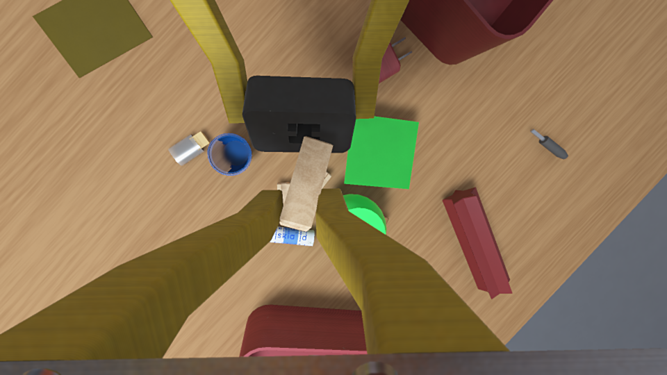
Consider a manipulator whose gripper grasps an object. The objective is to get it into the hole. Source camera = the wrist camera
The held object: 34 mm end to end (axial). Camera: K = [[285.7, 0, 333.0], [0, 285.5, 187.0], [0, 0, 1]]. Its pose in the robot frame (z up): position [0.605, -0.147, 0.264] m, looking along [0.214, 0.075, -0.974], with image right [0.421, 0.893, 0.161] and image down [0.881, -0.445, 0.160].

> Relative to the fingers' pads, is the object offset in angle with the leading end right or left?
Right

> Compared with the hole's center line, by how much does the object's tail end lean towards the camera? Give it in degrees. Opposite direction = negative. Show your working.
If it were straight, the object would be seen about 55° from end-on
It's seen about 66° from end-on
Its tail end leans 66 - 55 = 11° away from the camera, so its leading end points towards the camera
So: -11

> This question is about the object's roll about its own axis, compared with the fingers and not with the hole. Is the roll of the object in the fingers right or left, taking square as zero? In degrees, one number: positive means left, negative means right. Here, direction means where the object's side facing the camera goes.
-12

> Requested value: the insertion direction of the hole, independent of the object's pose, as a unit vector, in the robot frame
[-0.70, 0.41, -0.59]

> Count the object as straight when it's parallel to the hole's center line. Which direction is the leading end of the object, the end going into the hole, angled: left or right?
right

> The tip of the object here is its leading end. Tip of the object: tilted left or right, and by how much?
Right by 14°

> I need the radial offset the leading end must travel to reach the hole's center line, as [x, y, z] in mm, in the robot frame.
[-2.2, -4.9, -0.8]

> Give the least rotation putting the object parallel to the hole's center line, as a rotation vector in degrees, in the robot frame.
[-13, -7, 10]

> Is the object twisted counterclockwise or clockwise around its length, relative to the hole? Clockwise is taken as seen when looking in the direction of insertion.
Clockwise
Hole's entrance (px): [304, 134]
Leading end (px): [317, 145]
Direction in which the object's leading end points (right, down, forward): [0.23, -0.93, 0.28]
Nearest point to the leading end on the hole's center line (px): [303, 145]
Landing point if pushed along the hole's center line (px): [317, 133]
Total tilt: 18°
